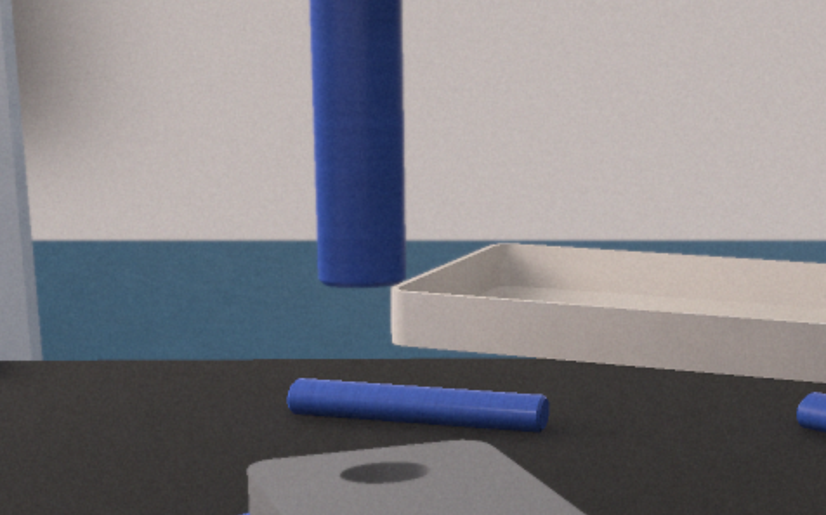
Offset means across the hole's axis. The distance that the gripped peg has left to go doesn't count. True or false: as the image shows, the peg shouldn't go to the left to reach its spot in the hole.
True

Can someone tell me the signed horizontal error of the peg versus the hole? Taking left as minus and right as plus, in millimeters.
-3 mm

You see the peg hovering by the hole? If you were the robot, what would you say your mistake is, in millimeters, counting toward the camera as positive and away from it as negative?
+2 mm

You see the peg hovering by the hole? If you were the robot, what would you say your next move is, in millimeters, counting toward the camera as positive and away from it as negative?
-2 mm
